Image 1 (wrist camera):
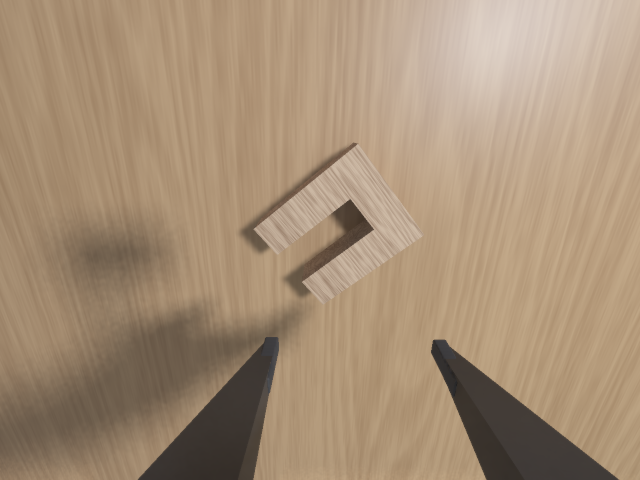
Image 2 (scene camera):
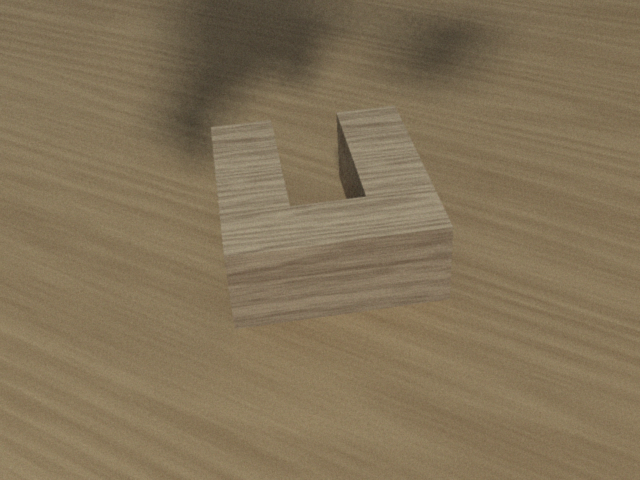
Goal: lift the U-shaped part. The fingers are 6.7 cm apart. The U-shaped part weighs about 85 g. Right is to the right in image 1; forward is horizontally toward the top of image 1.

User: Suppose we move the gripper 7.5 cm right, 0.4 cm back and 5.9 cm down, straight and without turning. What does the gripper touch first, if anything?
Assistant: Nothing

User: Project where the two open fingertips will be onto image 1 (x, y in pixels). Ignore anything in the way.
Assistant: (411, 287) and (517, 289)

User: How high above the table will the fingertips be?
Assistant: 5.0 cm
